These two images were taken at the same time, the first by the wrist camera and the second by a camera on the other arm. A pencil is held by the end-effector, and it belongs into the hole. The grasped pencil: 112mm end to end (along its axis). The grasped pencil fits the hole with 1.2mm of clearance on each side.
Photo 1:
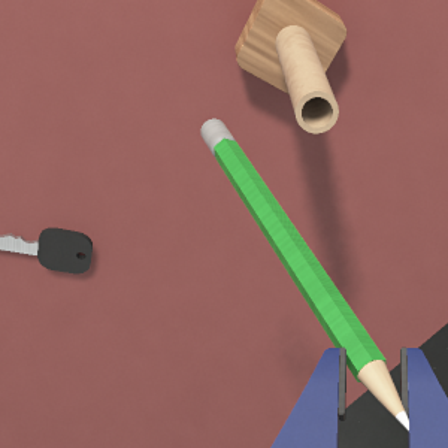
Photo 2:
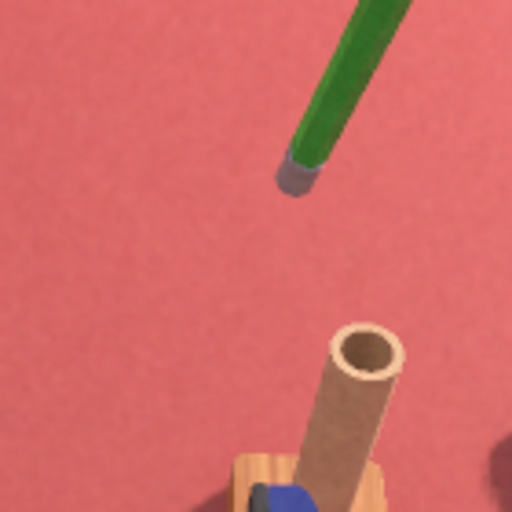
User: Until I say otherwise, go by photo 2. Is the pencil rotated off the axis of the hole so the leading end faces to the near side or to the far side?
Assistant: Far side
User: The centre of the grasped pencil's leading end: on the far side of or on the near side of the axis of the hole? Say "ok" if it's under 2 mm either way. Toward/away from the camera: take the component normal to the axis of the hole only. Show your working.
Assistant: Photo 2: leading end at [293, 181], hole at [367, 351]
Photo 1: leading end at [212, 129], hole at [317, 112]
Let g be the gap along the axis, d the offset away from photo 2's camera, and s the offset to the right in photo 2
s ≈ -21.1 mm
In photo 2 it looks 26.0 mm out along the axis: 0.66 g + 0.75 d + 0.04 s = 26.0
In photo 1 it looks -5.4 mm out along the axis: 0.45 g - 0.8 d - 0.39 s = -5.4
Solving: g = 13.0 mm, d = 24.4 mm
=> Far side
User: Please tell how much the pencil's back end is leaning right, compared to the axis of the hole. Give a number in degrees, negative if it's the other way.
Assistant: 8
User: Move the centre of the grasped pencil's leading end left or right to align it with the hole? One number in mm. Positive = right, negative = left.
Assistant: 21.1
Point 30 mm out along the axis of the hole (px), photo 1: [334, 161]
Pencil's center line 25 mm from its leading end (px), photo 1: [244, 177]
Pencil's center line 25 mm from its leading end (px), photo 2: [330, 109]
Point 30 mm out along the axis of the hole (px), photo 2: [403, 236]
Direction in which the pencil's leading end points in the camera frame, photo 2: [-0.12, 0.30, 0.95]
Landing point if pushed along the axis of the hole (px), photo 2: [281, 230]
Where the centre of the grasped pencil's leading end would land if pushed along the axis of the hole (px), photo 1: [210, 108]
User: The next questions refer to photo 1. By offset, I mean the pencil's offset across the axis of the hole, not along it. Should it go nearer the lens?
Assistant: No
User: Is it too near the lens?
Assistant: Yes
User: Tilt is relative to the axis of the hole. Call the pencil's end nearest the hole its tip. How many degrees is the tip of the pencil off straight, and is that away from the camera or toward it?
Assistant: 7°, toward the camera
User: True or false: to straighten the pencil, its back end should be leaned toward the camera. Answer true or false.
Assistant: true
